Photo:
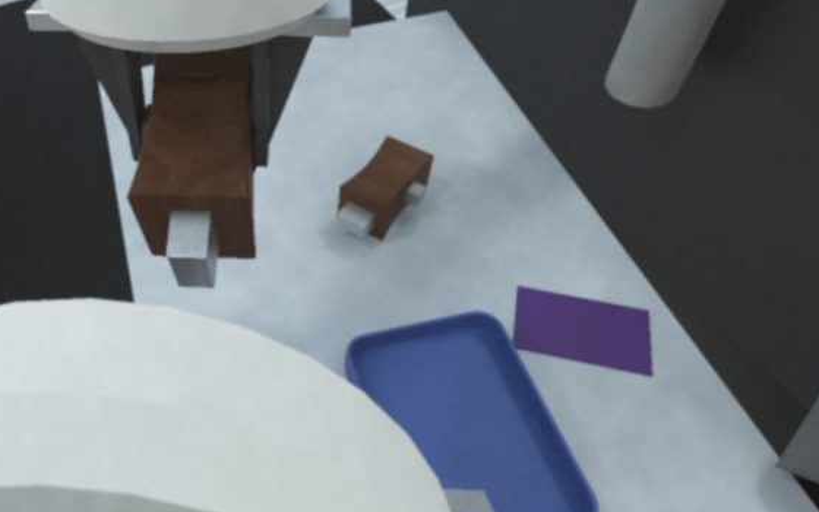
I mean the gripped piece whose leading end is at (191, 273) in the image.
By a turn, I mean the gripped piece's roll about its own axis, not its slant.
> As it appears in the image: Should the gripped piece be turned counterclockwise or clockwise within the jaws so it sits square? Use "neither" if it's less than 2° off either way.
neither
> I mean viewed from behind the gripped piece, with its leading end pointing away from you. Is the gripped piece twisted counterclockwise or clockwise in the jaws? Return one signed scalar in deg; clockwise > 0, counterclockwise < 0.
0
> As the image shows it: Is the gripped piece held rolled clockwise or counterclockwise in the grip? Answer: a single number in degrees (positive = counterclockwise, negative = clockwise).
0
